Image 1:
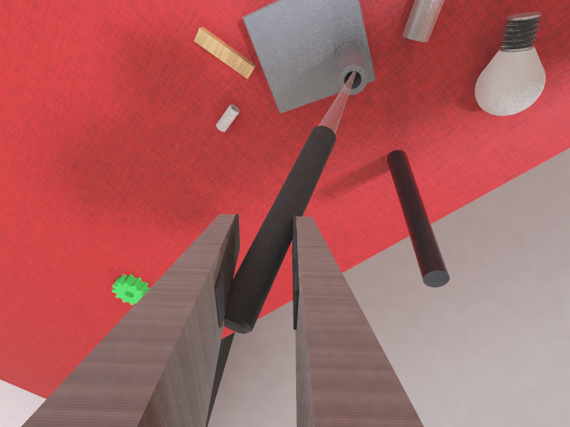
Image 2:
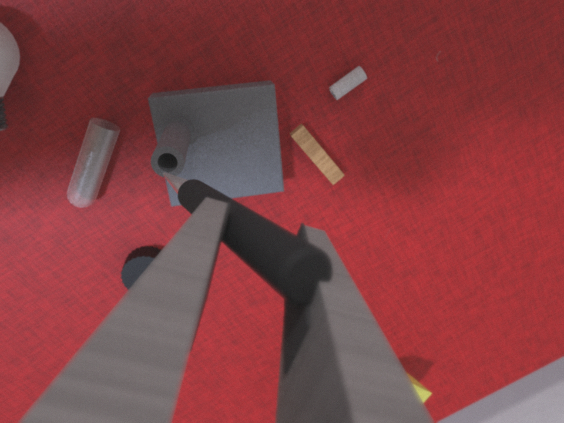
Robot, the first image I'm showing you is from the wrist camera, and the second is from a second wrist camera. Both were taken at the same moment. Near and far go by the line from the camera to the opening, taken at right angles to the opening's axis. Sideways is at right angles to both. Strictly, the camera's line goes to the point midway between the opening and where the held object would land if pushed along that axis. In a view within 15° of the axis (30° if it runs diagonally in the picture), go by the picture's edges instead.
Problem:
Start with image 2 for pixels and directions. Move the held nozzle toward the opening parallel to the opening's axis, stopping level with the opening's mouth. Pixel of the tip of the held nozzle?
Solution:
(165, 171)
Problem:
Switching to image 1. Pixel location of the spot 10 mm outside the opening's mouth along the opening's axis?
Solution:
(353, 85)
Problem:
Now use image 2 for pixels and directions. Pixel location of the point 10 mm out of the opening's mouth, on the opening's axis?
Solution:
(165, 169)
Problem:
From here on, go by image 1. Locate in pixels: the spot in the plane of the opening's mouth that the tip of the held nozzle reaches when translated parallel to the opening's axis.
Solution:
(354, 71)
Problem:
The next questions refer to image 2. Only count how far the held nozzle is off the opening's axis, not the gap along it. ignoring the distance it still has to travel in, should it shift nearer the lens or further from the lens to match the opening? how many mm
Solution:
nearer the lens, 4.1 mm
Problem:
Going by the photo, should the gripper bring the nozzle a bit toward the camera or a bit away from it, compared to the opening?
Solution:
A bit toward the camera, 4.1 mm.
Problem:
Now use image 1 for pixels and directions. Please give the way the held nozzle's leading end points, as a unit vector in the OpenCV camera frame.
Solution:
[0.36, -0.74, 0.57]
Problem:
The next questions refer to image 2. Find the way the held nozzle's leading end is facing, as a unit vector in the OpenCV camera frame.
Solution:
[-0.43, -0.21, 0.88]
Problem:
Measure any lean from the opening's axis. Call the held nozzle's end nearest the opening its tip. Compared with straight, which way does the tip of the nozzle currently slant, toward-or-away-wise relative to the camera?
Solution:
Away from the camera
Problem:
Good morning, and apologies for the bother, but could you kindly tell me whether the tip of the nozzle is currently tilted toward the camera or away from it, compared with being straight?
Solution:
Away
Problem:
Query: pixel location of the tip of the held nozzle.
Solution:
(164, 174)
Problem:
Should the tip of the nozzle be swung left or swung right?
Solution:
It should be swung right.
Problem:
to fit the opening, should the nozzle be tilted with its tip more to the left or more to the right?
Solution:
right
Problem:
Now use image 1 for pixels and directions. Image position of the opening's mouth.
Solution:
(352, 80)
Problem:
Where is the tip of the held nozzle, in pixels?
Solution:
(354, 72)
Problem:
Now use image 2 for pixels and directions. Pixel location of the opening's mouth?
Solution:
(167, 162)
